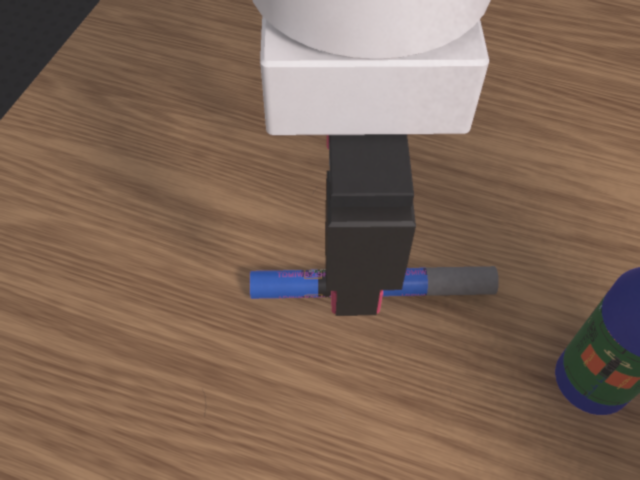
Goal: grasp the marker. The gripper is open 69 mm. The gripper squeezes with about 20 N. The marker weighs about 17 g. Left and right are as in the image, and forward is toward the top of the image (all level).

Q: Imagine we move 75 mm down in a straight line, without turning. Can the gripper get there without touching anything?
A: Yes
